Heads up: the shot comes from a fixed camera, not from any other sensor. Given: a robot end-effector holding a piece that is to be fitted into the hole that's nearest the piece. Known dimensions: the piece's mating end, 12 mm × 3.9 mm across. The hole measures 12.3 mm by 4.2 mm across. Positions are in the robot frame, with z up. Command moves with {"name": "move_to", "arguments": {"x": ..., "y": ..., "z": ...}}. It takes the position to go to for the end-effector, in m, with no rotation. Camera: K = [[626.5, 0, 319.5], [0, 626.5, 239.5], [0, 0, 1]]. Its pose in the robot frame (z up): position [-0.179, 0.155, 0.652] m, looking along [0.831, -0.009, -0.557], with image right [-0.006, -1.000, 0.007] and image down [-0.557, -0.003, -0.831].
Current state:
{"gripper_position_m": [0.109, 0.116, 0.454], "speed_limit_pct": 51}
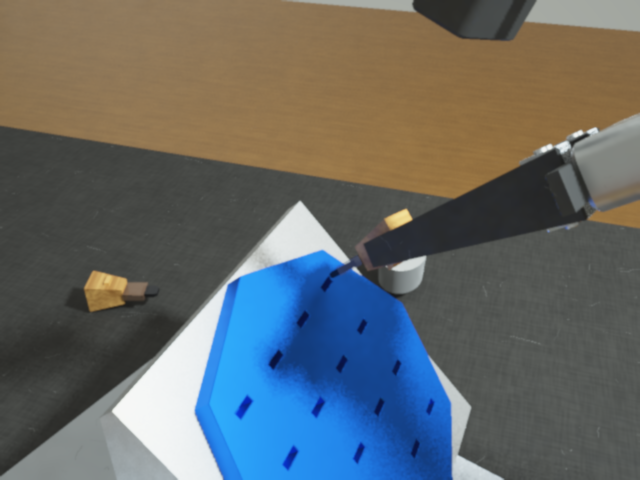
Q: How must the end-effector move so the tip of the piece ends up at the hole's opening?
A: {"name": "move_to", "arguments": {"x": 0.111, "y": 0.120, "z": 0.445}}
